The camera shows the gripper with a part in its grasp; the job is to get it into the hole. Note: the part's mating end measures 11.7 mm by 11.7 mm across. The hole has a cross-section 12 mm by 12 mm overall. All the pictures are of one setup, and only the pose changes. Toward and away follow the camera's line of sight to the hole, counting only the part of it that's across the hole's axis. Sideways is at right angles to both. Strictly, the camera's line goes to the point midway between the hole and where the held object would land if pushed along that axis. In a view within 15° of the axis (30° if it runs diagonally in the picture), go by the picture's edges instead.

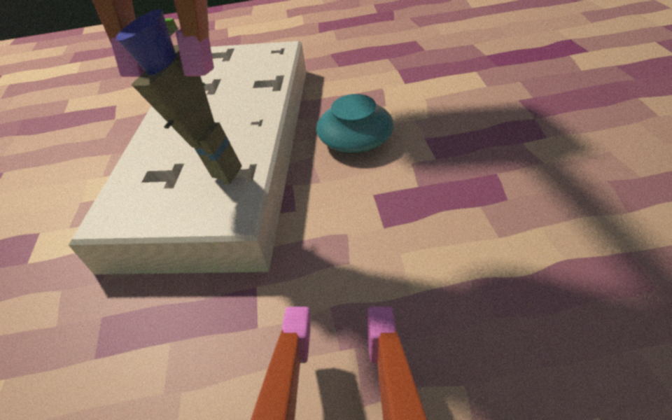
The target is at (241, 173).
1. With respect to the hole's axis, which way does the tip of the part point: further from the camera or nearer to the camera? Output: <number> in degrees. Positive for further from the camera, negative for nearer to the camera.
-4
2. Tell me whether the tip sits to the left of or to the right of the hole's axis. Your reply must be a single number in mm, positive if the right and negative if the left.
-6.9
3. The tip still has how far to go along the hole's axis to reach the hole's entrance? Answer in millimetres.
2.1 mm

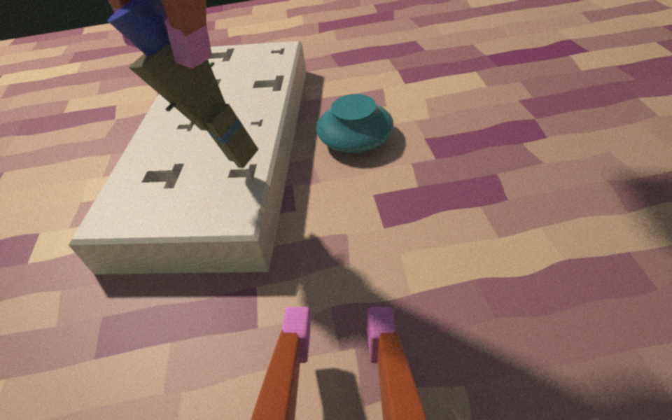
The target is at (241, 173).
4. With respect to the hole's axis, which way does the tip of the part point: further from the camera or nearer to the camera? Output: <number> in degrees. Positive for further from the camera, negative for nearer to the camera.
-7
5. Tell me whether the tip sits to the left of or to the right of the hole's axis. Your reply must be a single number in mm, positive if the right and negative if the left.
2.2
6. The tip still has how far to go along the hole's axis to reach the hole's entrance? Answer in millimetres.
10.3 mm

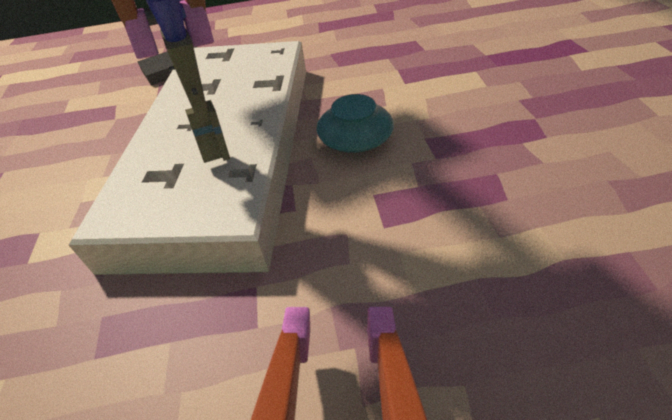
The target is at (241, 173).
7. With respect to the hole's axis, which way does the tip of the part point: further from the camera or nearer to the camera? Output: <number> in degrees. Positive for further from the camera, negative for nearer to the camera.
-6
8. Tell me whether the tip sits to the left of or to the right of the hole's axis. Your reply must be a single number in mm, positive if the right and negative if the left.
-8.4
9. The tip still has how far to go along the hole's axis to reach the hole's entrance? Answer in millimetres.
4.6 mm

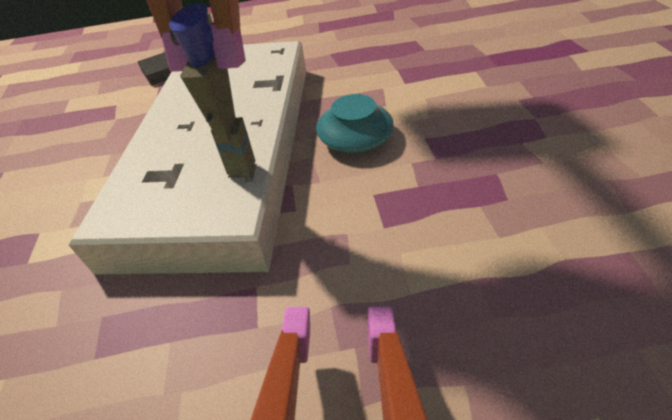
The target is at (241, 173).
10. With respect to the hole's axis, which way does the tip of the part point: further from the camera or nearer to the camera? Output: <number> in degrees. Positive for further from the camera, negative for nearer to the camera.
0
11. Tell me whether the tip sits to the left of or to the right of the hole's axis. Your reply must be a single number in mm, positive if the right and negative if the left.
0.0
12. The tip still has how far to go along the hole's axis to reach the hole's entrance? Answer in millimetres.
1.5 mm

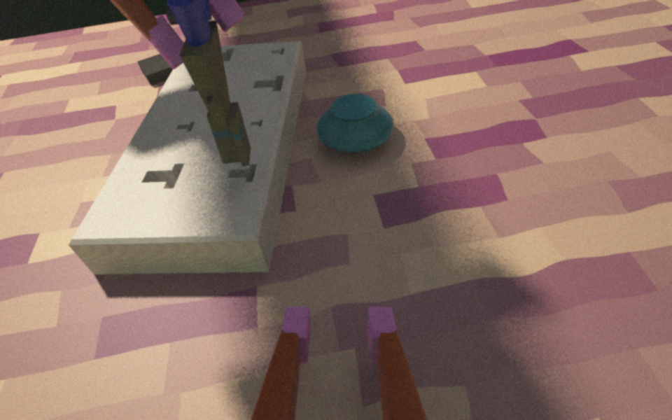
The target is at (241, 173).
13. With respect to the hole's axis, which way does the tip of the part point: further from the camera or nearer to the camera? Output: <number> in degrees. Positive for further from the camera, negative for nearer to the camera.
0
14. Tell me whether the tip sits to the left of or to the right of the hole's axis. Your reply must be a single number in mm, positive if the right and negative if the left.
0.0
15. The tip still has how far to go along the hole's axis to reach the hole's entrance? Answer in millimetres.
8.4 mm

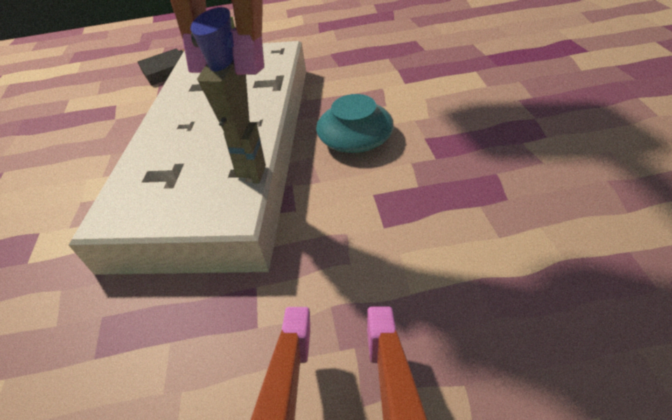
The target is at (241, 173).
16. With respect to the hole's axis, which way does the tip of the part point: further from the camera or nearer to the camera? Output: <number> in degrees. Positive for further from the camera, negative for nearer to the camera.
1
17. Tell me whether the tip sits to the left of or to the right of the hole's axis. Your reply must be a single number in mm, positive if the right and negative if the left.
3.4
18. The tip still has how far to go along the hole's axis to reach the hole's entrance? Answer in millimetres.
0.4 mm

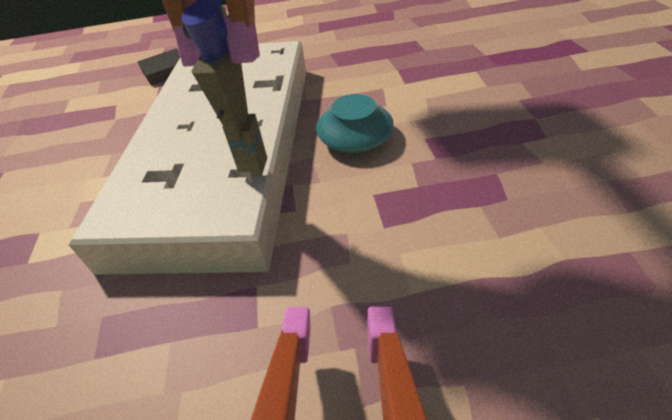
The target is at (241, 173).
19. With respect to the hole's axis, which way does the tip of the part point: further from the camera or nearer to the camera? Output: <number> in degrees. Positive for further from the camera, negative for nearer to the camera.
1
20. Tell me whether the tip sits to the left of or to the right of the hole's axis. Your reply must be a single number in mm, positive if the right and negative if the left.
5.1
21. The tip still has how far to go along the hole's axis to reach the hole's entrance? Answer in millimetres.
4.5 mm

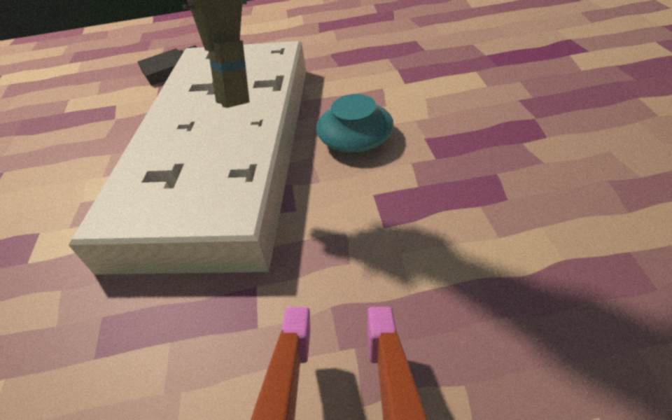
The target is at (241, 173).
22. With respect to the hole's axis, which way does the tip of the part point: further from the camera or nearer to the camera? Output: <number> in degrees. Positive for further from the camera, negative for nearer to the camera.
-18
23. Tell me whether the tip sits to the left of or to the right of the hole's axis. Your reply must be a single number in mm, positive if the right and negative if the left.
4.3
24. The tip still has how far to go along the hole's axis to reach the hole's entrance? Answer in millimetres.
30.4 mm
